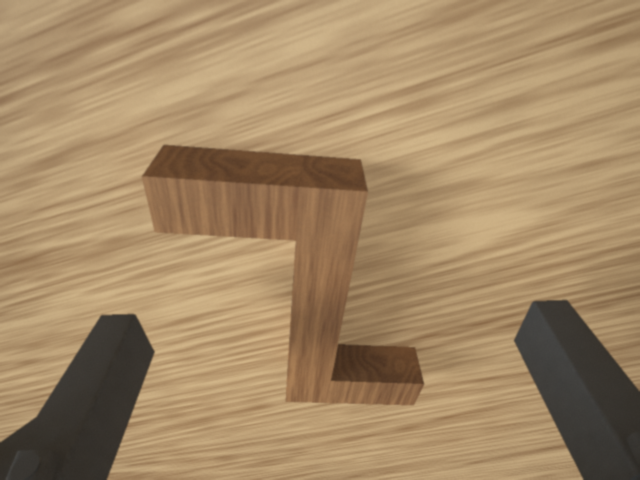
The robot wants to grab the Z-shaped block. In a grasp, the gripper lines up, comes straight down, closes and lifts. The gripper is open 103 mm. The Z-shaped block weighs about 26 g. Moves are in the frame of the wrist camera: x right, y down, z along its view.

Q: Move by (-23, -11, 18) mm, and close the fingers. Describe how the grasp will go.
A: It's held firmly, and lifts cleanly.

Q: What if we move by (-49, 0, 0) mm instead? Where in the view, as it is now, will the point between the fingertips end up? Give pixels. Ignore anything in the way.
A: (153, 328)

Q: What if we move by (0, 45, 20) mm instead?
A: (332, 452)
